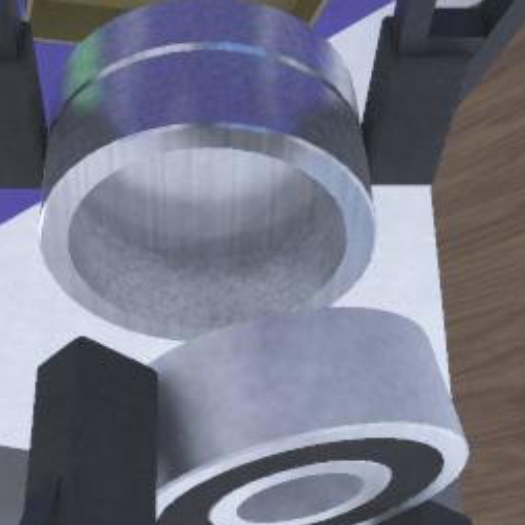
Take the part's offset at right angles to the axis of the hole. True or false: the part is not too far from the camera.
True
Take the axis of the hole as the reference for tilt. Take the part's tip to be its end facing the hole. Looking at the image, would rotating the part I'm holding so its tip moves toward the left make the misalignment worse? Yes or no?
Yes
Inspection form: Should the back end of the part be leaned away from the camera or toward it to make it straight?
The back end should be leaned 10° toward the camera.
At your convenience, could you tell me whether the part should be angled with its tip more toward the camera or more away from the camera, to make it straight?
Away
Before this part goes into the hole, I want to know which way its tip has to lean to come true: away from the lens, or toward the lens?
Away from the lens
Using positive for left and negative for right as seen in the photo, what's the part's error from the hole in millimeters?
-6.2 mm
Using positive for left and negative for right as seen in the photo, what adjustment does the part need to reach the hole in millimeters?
+6.2 mm
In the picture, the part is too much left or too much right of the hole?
Too much right
